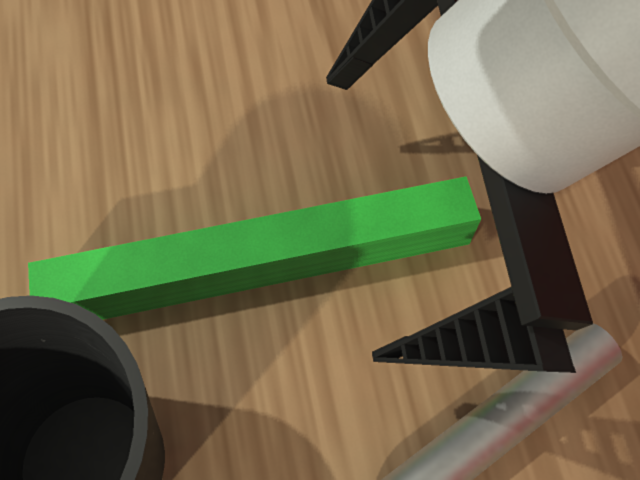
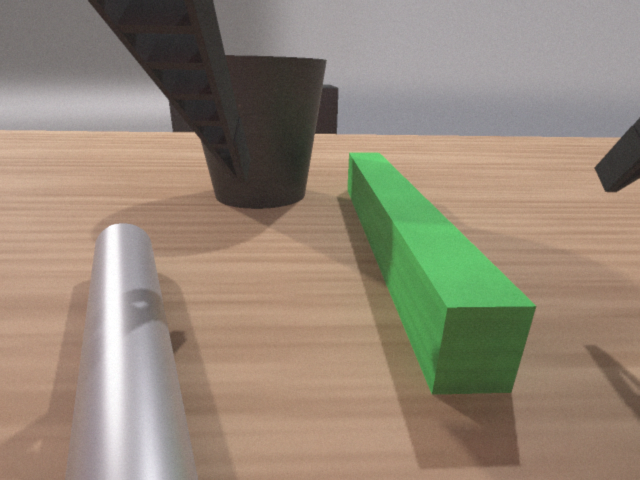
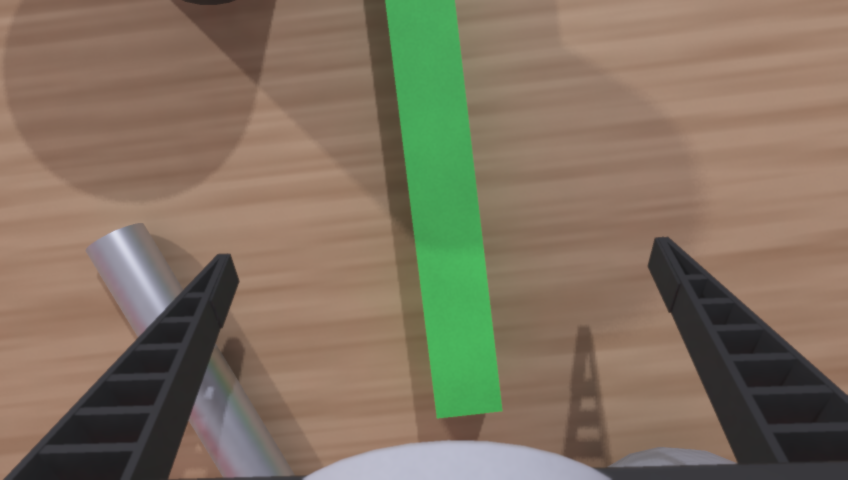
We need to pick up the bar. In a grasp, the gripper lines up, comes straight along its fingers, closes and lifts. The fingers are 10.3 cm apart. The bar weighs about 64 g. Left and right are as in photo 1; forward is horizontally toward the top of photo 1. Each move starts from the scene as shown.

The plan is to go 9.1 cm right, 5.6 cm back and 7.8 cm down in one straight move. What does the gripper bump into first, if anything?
The steel rod

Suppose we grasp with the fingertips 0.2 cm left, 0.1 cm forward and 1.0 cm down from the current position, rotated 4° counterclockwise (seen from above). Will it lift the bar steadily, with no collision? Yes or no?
No

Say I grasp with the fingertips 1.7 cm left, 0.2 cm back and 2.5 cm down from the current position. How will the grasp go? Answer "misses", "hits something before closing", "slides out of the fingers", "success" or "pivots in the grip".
success
